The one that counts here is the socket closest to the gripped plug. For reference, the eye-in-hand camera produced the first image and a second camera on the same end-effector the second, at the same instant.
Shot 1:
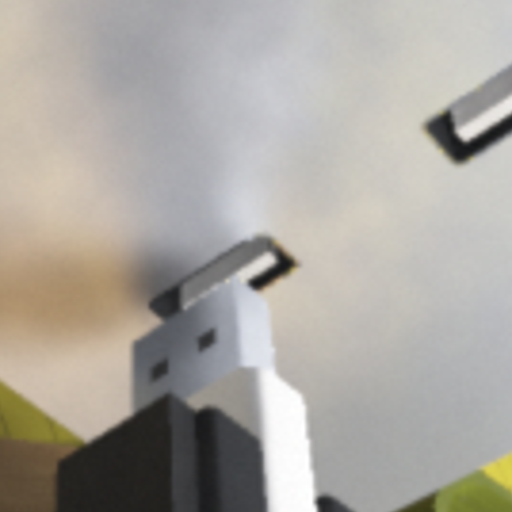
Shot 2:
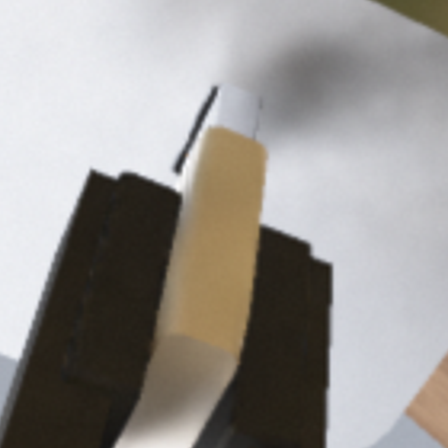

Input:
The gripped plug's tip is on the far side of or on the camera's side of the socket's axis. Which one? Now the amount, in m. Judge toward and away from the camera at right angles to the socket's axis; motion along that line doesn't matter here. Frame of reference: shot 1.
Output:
0.0016 m to the far side
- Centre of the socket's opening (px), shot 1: [223, 285]
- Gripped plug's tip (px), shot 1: [198, 322]
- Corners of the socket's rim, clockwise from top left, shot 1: [149, 305], [262, 231], [298, 265], [186, 335]
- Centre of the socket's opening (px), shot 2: [213, 138]
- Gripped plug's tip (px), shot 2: [221, 132]
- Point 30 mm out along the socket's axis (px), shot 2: [181, 305]
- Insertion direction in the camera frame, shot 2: [0.01, -0.64, 0.77]
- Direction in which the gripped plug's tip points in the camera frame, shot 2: [0.01, -0.64, 0.77]
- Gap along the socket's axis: 0.0028 m
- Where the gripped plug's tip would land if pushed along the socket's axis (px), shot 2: [224, 119]
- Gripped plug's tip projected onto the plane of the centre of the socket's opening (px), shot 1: [197, 300]
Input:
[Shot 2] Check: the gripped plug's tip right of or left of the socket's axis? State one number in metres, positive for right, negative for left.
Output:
+0.0008
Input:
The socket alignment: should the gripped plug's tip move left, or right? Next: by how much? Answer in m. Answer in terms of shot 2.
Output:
0.0008 m left
